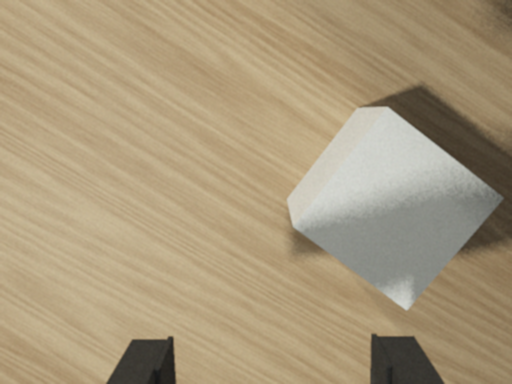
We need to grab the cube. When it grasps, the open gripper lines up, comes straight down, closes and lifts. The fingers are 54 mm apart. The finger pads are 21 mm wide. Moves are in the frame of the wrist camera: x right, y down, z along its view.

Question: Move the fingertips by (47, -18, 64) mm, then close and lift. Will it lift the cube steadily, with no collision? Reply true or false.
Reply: false
